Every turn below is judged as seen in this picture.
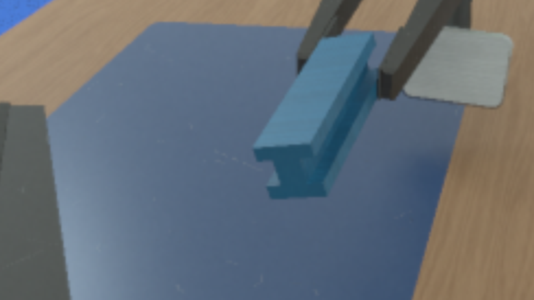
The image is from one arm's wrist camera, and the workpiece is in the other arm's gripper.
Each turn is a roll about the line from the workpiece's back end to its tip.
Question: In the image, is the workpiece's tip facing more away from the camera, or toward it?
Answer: toward
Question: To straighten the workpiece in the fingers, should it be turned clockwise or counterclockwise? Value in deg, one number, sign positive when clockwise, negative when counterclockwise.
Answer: 18
